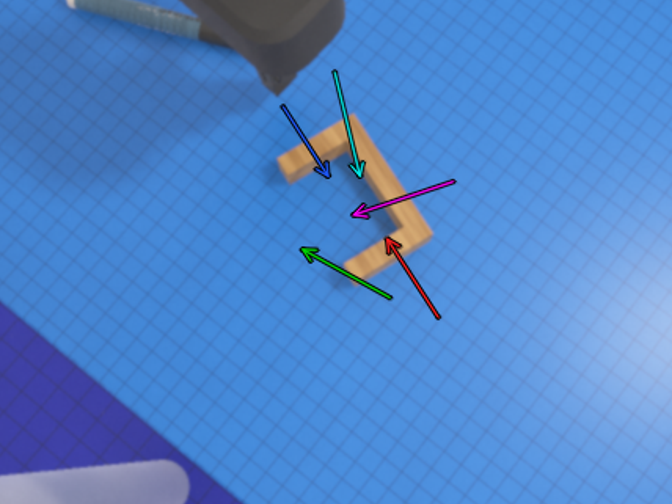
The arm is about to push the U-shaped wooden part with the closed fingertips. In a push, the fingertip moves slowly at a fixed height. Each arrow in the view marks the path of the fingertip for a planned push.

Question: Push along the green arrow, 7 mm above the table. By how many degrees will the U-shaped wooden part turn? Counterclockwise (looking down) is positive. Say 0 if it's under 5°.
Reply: -36
